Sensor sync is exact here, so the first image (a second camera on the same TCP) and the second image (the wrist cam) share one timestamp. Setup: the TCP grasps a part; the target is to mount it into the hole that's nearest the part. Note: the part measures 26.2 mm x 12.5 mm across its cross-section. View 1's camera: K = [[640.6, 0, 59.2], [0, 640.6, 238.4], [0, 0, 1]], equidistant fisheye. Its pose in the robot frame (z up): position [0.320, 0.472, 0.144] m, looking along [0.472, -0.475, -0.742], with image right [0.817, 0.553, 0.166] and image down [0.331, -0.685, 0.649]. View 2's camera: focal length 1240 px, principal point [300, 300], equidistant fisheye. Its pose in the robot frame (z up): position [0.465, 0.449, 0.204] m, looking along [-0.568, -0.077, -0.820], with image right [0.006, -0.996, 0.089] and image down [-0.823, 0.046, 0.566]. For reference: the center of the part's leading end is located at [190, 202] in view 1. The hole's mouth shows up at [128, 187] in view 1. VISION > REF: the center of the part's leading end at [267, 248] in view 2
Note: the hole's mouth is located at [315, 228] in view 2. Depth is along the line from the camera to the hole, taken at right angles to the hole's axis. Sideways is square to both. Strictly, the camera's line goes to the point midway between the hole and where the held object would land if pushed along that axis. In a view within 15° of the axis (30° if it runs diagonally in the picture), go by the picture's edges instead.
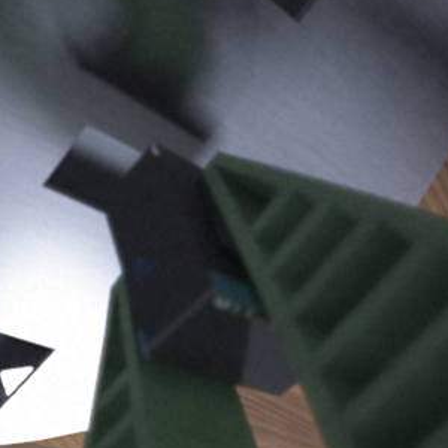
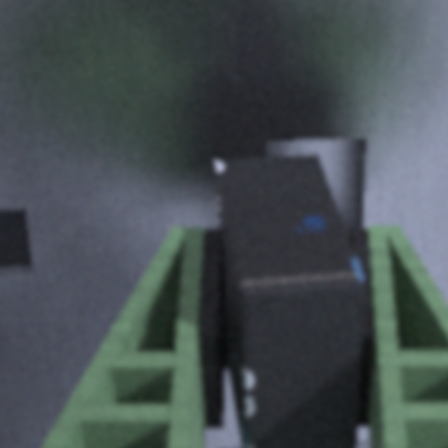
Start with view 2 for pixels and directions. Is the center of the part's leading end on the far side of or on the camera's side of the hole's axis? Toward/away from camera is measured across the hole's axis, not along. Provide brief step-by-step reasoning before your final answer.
View 2: leading end at [267, 248], hole at [315, 228]
View 1: leading end at [190, 202], hole at [128, 187]
Let g be the gap along the axis, d the offset away from view 2's camera, and s the offset to the right in view 2
s ≈ -6.6 mm
In view 2 it looks 1.3 mm out along the axis: 0.53 g + 0.85 d + 0.03 s = 1.3
In view 1 it looks 5.8 mm out along the axis: 0.64 g - 0.57 d + 0.51 s = 5.8
Solving: g = 10.2 mm, d = -4.6 mm
Answer: camera's side
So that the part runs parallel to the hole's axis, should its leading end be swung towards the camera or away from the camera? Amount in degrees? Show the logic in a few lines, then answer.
Leading end at [267, 248]
20 mm back along its center line: [290, 339]
If it were straight, that would be at [279, 341]
The difference has a component of 0.8 px towards the camera
At about 7.1 px/mm, that's 0.8 / 7.1 = 0.1 mm
Its back end leans asin(0.1 / 20) = 0° that way
Answer: 0 deg
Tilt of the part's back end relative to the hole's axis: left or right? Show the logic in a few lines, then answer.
Leading end at [267, 248]
20 mm back along its center line: [290, 339]
If it were straight, that would be at [279, 341]
The difference has a component of 11.4 px right
At about 8.85 px/mm, that's 11.4 / 8.85 = 1.3 mm
Its back end leans asin(1.3 / 20) = 4° that way, so its leading end points left
Answer: right
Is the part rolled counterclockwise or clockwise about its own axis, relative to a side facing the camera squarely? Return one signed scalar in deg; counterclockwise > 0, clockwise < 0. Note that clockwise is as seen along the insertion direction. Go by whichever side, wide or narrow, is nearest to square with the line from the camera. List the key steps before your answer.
Across its leading end, its midline runs from [218, 251] to [316, 244]
Square to the camera, that would run from [219, 260] to [315, 235]
So it's rolled about 12° clockwise
Answer: -12
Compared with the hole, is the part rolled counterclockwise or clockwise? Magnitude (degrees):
0 deg
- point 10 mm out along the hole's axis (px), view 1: [144, 225]
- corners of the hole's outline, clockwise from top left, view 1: [87, 124], [208, 189], [162, 240], [41, 186]
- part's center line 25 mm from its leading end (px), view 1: [242, 329]
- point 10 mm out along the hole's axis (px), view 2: [323, 268]
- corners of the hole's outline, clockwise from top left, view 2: [266, 141], [366, 138], [360, 307], [268, 311]
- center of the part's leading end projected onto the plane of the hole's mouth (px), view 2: [262, 207]
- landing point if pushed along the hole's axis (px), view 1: [170, 165]
